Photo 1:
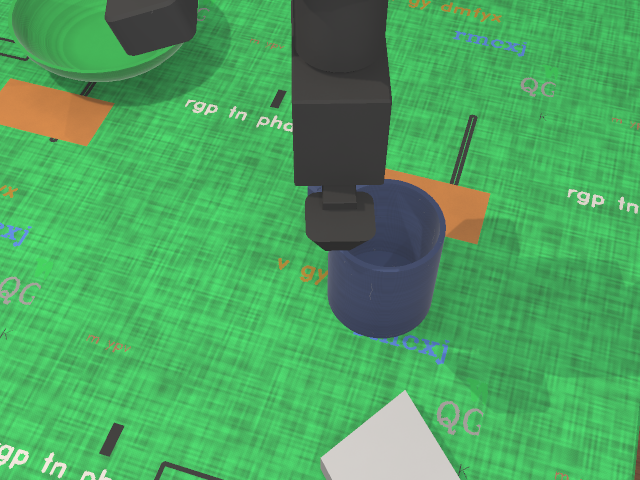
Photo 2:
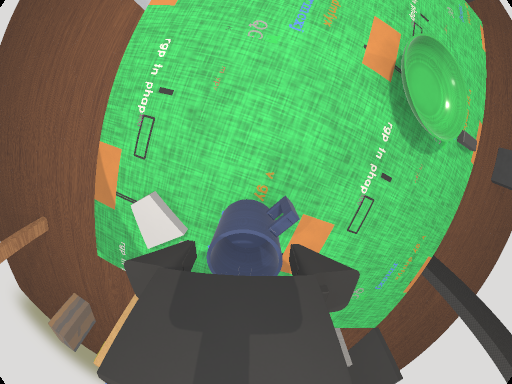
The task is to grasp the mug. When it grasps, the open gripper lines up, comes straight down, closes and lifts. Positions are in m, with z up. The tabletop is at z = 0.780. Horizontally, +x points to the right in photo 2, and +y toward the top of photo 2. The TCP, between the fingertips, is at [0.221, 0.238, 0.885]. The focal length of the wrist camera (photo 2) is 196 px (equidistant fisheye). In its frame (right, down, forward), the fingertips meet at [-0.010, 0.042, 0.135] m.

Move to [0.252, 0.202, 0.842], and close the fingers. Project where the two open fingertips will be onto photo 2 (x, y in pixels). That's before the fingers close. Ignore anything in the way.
[242, 256] and [310, 256]

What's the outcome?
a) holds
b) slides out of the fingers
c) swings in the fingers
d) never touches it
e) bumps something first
a

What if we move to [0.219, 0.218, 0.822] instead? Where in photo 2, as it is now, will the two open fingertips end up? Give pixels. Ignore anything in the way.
[212, 231] and [277, 233]

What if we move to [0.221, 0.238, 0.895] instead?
[192, 256] and [291, 260]

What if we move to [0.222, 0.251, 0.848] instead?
[206, 213] and [285, 215]

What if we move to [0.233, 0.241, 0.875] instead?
[213, 238] and [303, 240]
